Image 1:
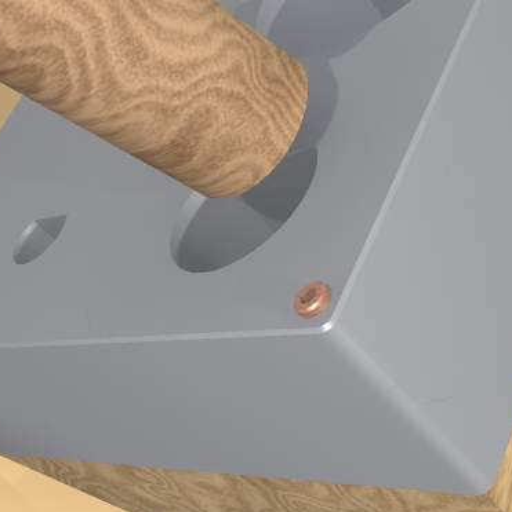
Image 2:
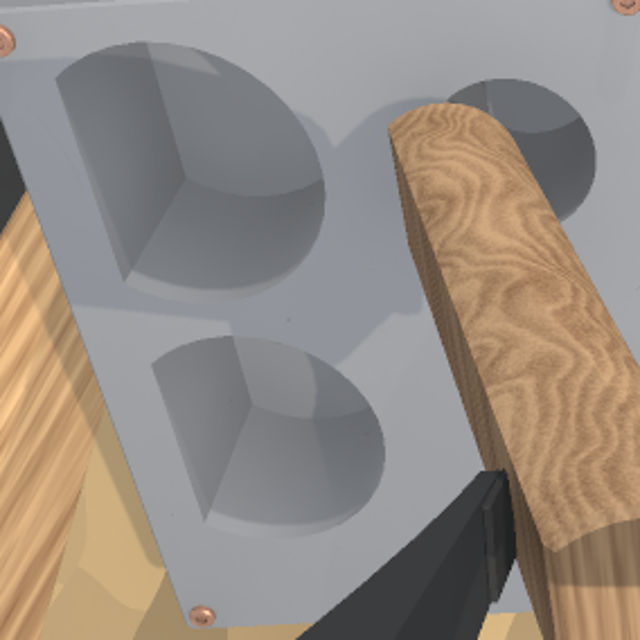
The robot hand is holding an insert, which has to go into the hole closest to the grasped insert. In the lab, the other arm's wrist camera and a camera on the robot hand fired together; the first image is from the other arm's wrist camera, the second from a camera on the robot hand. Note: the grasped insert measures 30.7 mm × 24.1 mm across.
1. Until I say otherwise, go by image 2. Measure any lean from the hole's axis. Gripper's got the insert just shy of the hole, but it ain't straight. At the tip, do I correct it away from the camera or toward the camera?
Toward
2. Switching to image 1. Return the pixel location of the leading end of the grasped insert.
(247, 123)
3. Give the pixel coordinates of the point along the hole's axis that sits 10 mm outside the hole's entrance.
(207, 164)
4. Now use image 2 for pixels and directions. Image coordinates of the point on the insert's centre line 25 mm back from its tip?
(466, 233)
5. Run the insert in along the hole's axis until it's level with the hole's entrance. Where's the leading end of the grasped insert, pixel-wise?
(447, 160)
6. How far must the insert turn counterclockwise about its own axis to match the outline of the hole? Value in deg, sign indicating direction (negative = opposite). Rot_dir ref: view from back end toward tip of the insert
1
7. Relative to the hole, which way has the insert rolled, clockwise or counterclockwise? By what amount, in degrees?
1 degree clockwise
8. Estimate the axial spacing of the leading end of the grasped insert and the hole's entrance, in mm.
7
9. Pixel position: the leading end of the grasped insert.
(442, 176)
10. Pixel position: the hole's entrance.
(509, 159)
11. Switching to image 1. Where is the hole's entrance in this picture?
(240, 199)
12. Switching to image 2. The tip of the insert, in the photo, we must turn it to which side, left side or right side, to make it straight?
right
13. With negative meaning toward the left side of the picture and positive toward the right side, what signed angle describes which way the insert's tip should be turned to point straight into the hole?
+16°
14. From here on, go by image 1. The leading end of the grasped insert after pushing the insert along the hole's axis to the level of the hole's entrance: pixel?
(269, 148)
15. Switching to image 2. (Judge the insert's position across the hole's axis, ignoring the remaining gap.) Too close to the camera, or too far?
Too far.
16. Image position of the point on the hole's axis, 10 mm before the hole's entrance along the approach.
(505, 183)
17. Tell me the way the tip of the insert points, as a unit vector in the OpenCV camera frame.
[-0.30, -0.51, 0.81]
